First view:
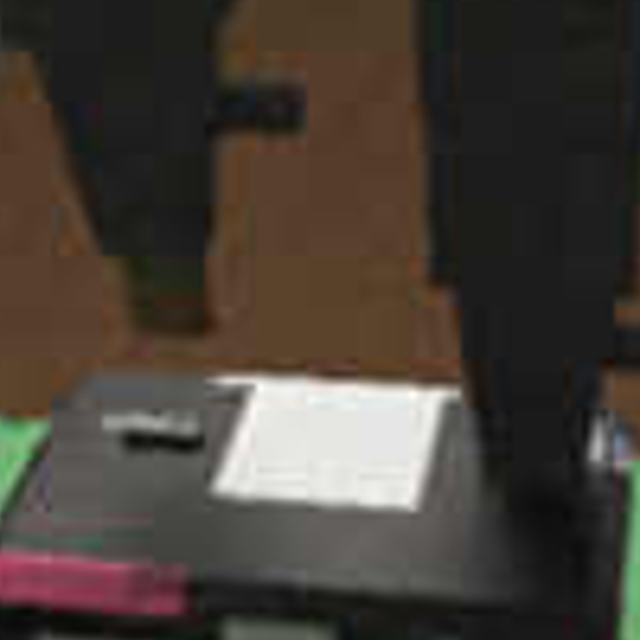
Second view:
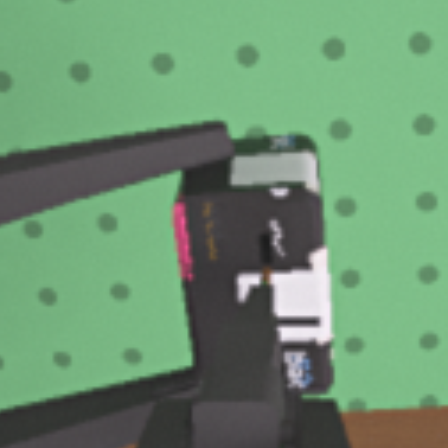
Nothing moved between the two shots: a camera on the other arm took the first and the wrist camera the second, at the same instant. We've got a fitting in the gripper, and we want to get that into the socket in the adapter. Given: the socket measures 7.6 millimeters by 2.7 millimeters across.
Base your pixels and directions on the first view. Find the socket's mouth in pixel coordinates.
[163, 442]
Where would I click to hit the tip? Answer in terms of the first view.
[172, 330]
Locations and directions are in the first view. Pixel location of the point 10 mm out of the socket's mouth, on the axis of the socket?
[150, 342]
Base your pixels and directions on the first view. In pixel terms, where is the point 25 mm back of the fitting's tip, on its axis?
[130, 54]
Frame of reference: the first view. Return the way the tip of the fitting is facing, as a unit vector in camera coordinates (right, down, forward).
[0.10, 0.74, 0.67]
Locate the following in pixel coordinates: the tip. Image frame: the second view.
[267, 282]
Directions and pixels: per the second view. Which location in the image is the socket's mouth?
[265, 249]
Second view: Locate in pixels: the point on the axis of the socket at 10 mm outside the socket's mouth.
[264, 271]
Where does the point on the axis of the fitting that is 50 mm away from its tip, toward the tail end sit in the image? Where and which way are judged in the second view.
[238, 436]
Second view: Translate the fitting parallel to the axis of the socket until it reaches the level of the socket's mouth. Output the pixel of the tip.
[268, 257]
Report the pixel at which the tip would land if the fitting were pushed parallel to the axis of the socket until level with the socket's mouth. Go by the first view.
[186, 441]
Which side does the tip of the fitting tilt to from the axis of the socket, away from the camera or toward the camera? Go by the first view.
away
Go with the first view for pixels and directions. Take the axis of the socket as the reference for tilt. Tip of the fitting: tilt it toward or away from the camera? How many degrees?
Toward, 3.9°
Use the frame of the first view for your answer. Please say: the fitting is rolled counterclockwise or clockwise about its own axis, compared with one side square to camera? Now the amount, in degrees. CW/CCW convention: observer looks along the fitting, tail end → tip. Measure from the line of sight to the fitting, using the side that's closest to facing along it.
Hard to tell from this view: somewhere between 41.0 deg clockwise and 10.0 deg clockwise. I'd look again from closer, or from another side.
